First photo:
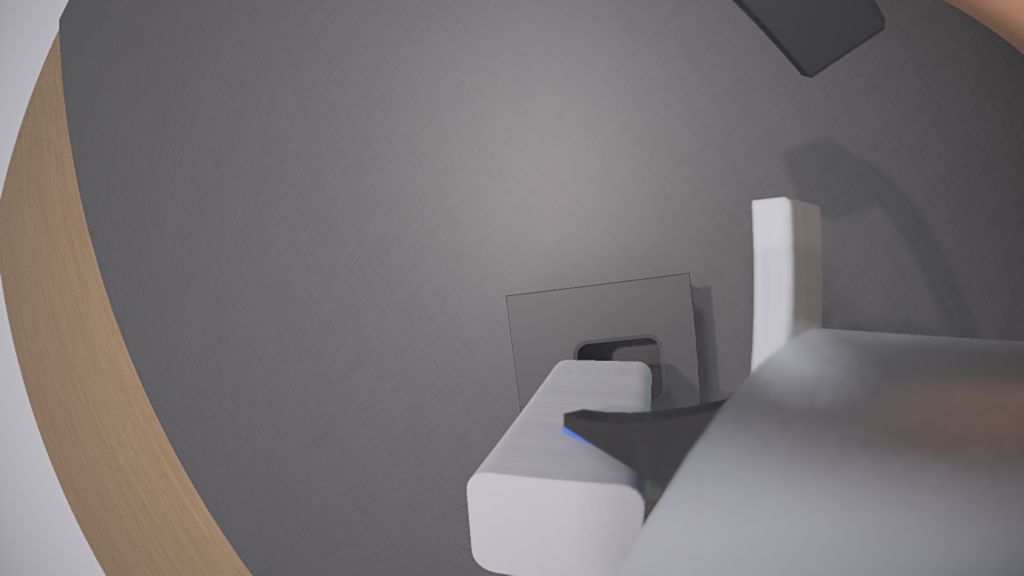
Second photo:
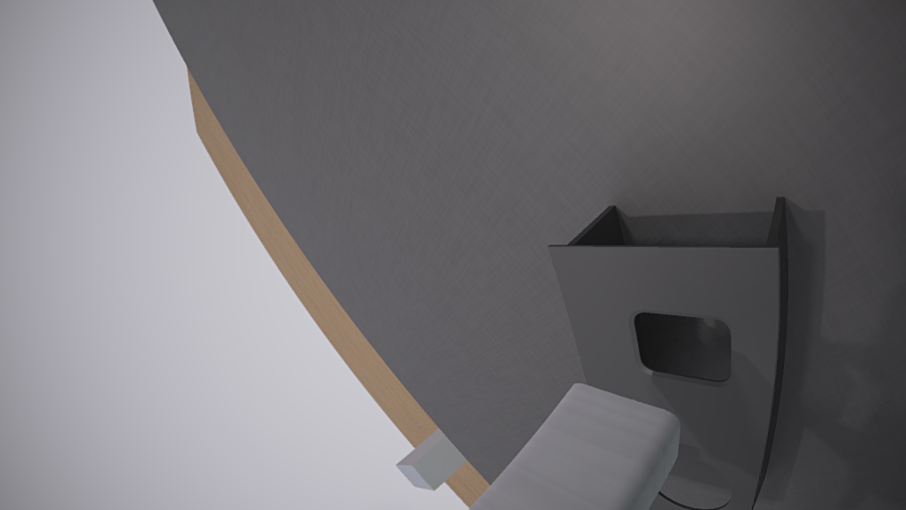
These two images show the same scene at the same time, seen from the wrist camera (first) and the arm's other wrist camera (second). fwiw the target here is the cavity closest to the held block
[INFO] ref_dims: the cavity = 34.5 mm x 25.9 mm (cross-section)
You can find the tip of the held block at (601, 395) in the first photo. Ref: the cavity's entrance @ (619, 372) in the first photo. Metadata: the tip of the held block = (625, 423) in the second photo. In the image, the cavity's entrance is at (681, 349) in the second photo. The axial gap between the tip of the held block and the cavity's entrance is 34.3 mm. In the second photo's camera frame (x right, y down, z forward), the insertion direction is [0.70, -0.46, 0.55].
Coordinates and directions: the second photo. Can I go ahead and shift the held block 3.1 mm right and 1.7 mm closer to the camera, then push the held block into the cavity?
No. Tilt the held block's rear end 3.6° closer to the camera, pivoting on its tip. Turn it 6.7° counterclockwise, as seen from its rear end. Then make that move, and slide it straight in.
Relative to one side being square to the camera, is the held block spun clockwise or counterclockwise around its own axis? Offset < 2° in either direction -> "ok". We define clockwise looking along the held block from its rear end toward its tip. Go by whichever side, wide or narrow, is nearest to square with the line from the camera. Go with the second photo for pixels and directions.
Counterclockwise
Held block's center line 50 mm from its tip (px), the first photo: (579, 463)
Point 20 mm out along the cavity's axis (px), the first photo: (615, 384)
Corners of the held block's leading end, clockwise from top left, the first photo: (553, 359), (651, 361), (648, 430), (554, 425)
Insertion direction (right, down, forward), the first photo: [0.31, -0.03, 0.95]
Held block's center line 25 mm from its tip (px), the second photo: (577, 494)
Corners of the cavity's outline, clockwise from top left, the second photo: (630, 312), (729, 321), (730, 385), (640, 370)
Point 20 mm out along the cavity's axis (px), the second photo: (657, 391)
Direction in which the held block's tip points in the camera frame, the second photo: [0.67, -0.52, 0.53]
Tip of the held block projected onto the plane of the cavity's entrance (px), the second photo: (672, 348)
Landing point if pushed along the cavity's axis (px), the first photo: (611, 372)
